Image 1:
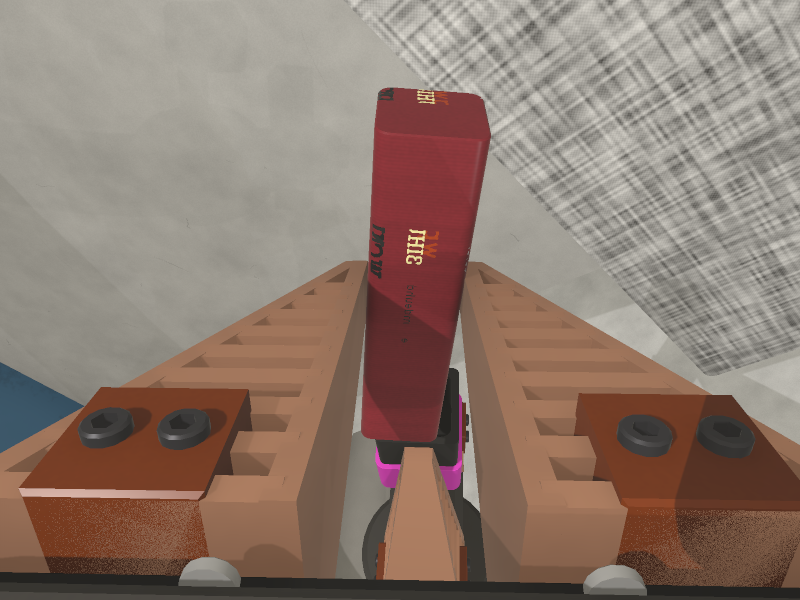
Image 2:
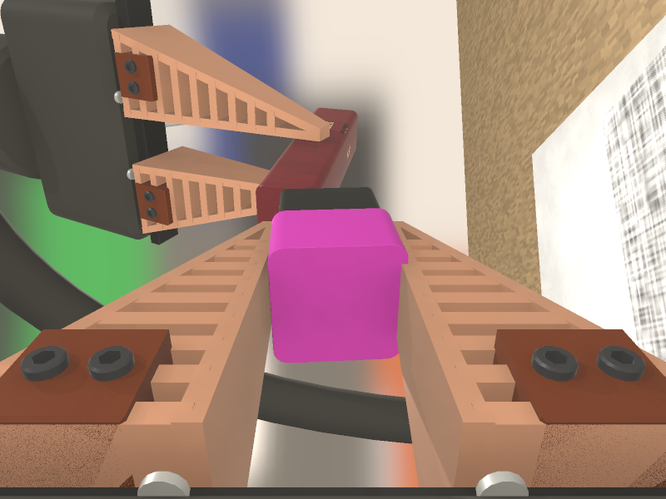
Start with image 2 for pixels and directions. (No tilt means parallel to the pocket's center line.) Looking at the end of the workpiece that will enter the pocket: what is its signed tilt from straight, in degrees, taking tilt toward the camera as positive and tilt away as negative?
-6°
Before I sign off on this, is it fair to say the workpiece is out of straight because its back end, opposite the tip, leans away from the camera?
No
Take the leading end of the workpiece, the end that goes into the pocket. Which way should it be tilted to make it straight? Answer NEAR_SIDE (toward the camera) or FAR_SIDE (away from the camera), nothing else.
NEAR_SIDE
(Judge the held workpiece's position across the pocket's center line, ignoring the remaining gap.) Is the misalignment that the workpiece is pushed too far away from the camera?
Yes
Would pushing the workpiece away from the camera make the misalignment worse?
Yes
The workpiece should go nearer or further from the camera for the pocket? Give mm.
Nearer, 4 mm.
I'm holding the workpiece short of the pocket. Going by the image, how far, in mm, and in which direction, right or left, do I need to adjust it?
12 mm, right
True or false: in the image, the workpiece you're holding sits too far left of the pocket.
True
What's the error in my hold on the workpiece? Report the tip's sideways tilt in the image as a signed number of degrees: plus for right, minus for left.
-15°
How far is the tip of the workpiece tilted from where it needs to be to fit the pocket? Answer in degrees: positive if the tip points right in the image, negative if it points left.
-15°
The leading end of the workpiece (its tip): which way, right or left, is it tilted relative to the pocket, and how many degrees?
Left, 15°
